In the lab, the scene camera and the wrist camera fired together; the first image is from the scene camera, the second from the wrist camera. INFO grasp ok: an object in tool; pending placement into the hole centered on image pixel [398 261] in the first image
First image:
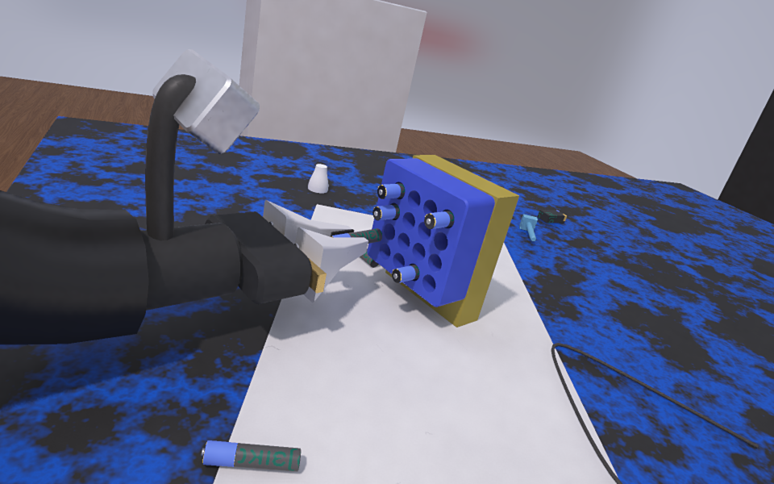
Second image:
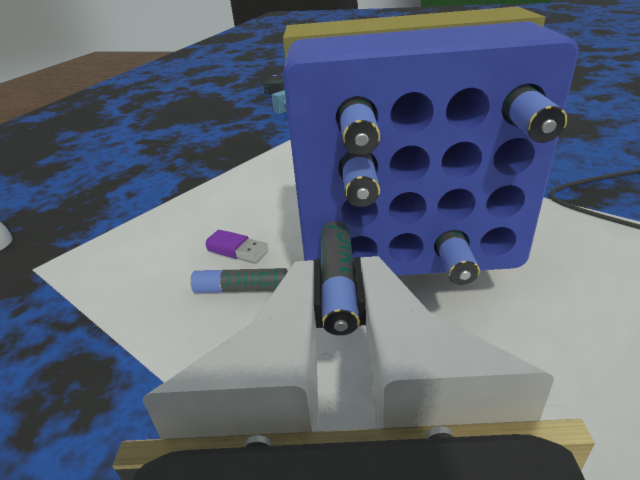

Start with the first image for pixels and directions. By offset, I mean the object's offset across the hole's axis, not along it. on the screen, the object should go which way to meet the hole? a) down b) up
a
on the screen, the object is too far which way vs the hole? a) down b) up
b
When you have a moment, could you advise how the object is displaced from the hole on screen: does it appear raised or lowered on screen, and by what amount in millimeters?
Raised, 22.8 mm
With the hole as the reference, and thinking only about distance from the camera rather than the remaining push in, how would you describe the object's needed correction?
Closer to the camera
